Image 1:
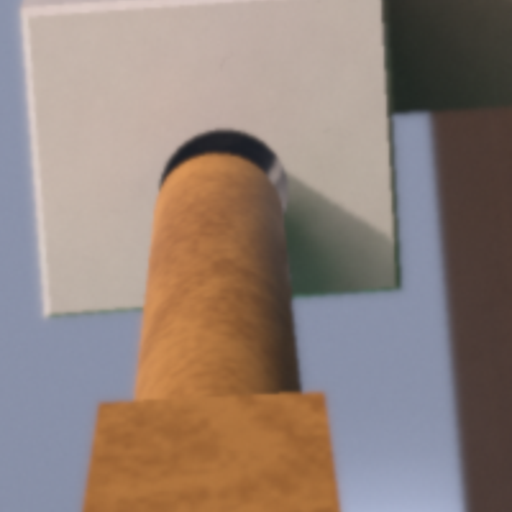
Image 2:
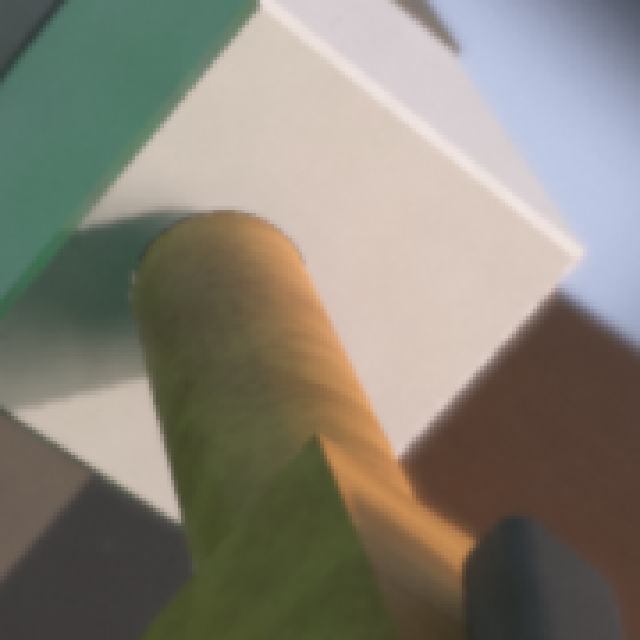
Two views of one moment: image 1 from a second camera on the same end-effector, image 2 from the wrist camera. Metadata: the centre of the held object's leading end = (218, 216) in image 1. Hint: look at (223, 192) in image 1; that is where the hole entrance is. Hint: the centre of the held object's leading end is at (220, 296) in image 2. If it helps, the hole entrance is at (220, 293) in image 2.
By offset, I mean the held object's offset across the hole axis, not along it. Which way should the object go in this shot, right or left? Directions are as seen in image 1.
It should go right.
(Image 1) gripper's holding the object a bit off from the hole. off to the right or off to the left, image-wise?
to the left
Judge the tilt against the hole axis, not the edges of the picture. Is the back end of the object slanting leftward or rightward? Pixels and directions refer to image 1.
It slants leftward.
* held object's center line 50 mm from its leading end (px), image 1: (218, 496)
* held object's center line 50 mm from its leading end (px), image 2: (331, 609)
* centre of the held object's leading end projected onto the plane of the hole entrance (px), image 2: (216, 277)
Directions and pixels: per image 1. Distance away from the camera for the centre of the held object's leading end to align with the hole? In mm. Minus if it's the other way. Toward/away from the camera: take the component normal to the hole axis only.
-1.1
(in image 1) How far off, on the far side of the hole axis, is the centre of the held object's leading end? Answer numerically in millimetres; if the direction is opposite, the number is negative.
1.1
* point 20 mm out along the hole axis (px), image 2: (245, 403)
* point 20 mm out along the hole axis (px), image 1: (235, 272)
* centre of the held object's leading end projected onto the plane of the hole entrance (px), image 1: (216, 202)
